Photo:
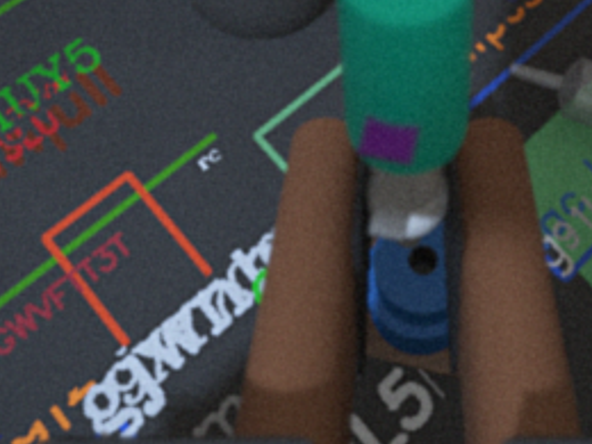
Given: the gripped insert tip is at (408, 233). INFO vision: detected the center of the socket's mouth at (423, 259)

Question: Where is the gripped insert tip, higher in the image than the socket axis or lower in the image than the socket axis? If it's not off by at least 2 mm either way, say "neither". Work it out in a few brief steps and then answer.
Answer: Tip at (408, 233), socket at (423, 259)
Gap along the axis ≈ 19.8 mm
Pushed straight in, it lands at (408, 263)
Its miss has a component of 4.1 px toward the bottom of the picture
Scale that way ≈ 6.19 px/mm
Offset = 4.1 / 6.19 = 0.7 mm
Final answer: neither
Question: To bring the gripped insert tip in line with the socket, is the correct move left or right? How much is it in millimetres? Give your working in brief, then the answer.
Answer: Tip at (408, 233), socket at (423, 259)
Gap along the axis ≈ 19.8 mm
Pushed straight in, it lands at (408, 263)
Its miss has a component of 15.0 px left
Scale that way ≈ 6.1 px/mm
Offset = 15.0 / 6.1 = 2.5 mm
Final answer: Right, 2.5 mm
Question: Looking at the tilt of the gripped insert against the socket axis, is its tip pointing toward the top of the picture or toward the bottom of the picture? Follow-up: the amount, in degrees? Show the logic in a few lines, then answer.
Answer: Tip at (408, 233)
50 mm back along its center line: (406, 100)
If it were straight, that would be at (407, 95)
The difference has a component of 4.6 px toward the bottom of the picture
At about 10.28 px/mm, that's 4.6 / 10.28 = 0.4 mm
Its rear end leans asin(0.4 / 50) = 0° that way
Final answer: 0°
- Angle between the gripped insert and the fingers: 57°
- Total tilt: 1°
